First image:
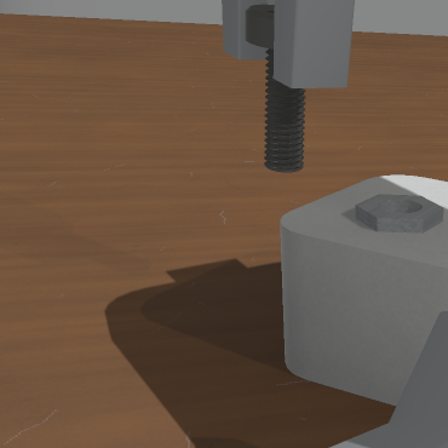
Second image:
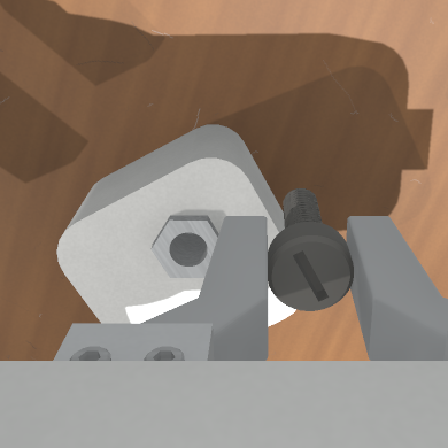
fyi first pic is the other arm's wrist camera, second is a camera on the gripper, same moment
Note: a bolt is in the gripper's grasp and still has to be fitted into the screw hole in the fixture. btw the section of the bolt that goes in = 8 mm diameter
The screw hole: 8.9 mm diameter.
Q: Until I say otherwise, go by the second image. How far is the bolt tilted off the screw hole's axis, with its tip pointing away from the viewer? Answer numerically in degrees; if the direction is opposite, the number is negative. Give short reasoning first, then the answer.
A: Tip at [300, 203]
30 mm back along its center line: [310, 271]
If it were straight, that would be at [321, 267]
The difference has a component of 3.1 px away from the viewer
At about 5.04 px/mm, that's 3.1 / 5.04 = 0.6 mm
Its tail end leans asin(0.6 / 30) = 1° that way, so its tip points toward the viewer
Final answer: -1

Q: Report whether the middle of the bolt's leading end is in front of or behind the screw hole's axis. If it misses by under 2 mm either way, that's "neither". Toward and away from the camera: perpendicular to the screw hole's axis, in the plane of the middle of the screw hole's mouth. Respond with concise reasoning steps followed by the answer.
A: The second image: tip at [300, 203], screw hole at [188, 249]
The first image: tip at [284, 166], screw hole at [400, 206]
Let g be the gap along the axis, d the offset away from the second image's camera, and s the offset to the right in the second image
s ≈ 26.3 mm
In the second image it looks -13.1 mm out along the axis: 0.45 g + 0.87 d - 0.19 s = -13.1
In the first image it looks 7.4 mm out along the axis: 0.95 g + 0.18 d + 0.25 s = 7.4
Solving: g = 2.9 mm, d = -10.8 mm
Final answer: In front
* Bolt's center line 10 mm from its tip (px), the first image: [285, 120]
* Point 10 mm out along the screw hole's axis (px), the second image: [185, 270]
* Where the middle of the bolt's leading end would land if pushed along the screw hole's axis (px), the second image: [298, 199]
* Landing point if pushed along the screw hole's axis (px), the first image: [284, 179]

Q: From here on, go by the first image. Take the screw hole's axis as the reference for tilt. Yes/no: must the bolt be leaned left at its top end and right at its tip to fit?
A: yes

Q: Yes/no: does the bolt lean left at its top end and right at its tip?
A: no
